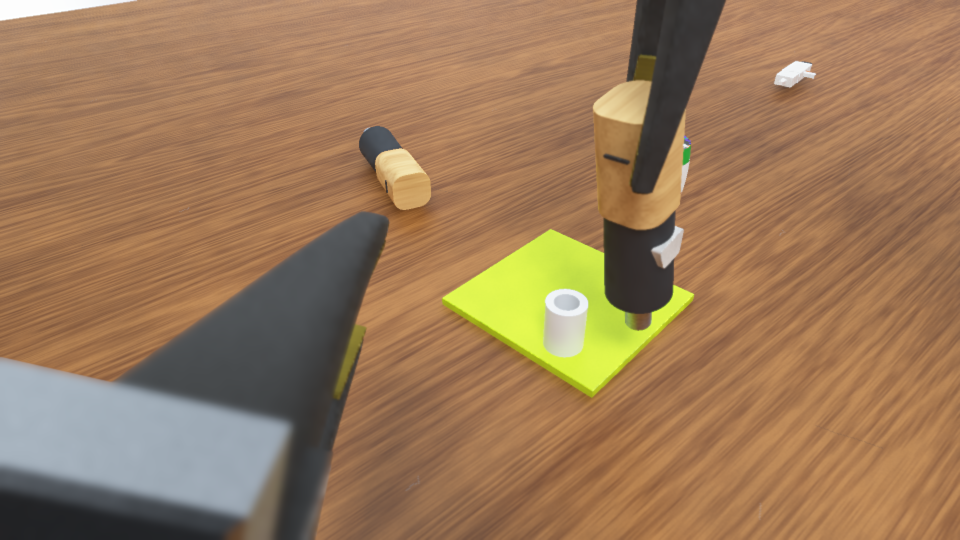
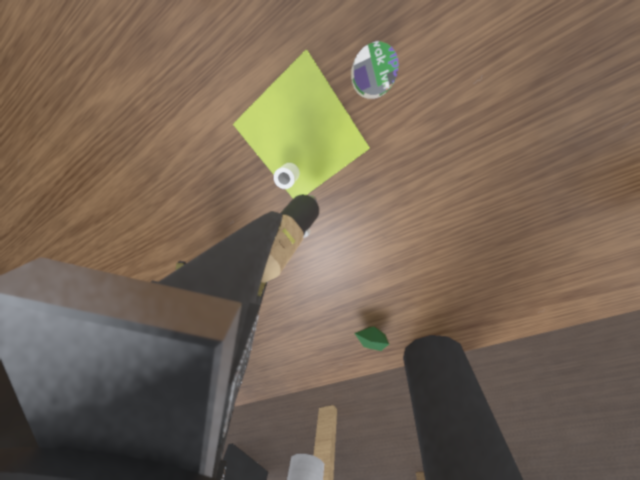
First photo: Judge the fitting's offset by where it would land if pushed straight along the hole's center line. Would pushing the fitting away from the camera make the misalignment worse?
No
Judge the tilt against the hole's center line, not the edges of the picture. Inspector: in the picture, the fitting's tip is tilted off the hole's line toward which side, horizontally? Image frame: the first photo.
Right
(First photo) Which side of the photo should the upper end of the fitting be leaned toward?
The right.
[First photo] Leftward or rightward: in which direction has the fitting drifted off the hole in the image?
Rightward
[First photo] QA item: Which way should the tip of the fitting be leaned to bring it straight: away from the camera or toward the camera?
The tip should be leaned 8° toward the camera.
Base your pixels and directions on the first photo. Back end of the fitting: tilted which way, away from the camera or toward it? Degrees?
Toward the camera, 8°
